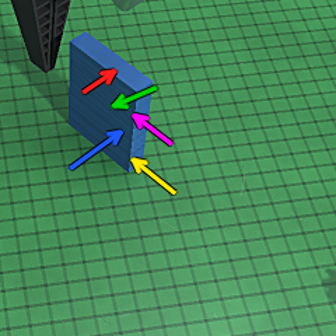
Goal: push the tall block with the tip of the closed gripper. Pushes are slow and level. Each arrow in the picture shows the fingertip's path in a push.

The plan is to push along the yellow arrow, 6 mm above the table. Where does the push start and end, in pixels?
From [174, 192] to [133, 160]

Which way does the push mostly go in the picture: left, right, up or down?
left

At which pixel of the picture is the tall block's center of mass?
[107, 104]

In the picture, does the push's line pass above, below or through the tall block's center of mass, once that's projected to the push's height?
Through it

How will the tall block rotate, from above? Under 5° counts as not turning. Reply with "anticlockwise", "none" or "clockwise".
none
